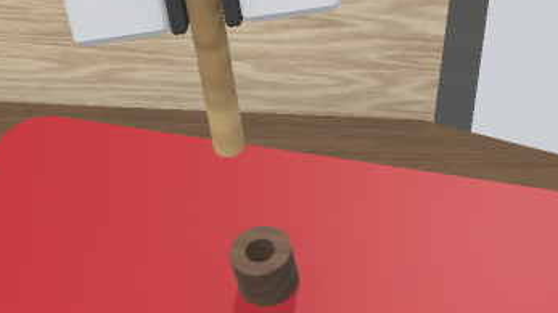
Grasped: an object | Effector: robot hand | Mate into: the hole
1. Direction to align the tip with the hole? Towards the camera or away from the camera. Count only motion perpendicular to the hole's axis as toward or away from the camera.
Away
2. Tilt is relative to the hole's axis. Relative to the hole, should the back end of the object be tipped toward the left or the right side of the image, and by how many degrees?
Toward the left side, 4 degrees
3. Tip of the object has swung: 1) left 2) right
1
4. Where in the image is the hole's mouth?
(260, 250)
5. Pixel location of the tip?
(229, 146)
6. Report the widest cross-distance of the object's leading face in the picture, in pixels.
31 px
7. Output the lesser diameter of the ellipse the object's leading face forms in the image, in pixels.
23 px
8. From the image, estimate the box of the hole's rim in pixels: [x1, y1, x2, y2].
[245, 238, 274, 261]
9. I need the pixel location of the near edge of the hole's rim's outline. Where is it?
(263, 261)
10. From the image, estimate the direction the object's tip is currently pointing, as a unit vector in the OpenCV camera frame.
[0.09, 0.54, 0.84]
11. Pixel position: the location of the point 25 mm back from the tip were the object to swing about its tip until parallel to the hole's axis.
(191, 11)
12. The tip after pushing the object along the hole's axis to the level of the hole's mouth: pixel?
(262, 264)
